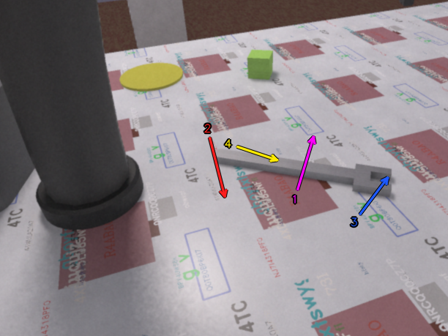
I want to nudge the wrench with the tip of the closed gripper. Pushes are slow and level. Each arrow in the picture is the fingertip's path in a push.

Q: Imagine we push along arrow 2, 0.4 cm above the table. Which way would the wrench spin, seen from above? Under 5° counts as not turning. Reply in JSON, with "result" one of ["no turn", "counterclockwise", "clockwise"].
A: {"result": "counterclockwise"}

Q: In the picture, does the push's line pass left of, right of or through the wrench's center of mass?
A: Left of it

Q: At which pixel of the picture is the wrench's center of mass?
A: (306, 169)

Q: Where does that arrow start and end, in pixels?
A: From (209, 138) to (224, 196)
